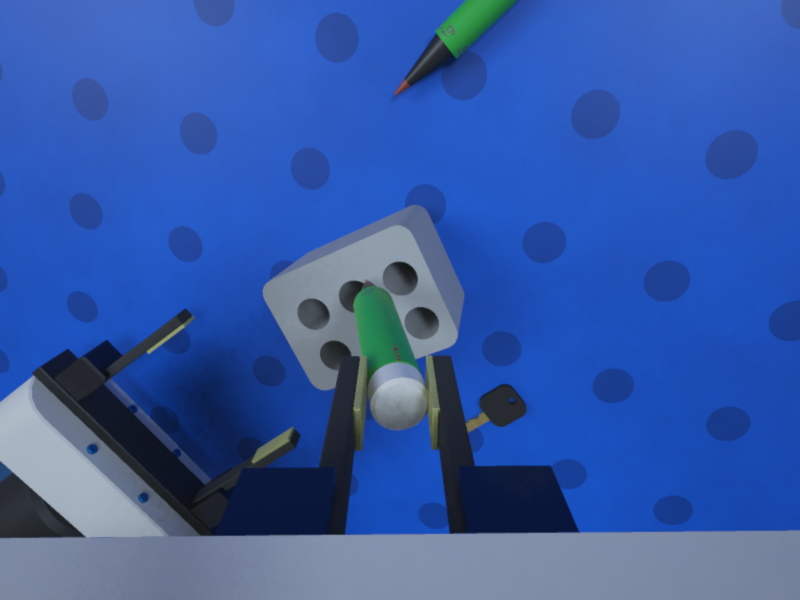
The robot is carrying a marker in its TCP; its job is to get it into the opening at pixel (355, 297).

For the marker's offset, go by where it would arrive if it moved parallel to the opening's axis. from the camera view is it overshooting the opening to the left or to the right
to the right
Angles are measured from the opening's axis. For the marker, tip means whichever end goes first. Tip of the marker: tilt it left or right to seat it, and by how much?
Right by 18°
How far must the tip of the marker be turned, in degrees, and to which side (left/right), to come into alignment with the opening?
18 degrees, right
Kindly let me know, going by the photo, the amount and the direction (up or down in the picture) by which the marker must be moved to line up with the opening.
Down, 8 mm
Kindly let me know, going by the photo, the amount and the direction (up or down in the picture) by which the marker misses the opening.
Up, 8 mm
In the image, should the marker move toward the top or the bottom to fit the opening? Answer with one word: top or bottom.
bottom
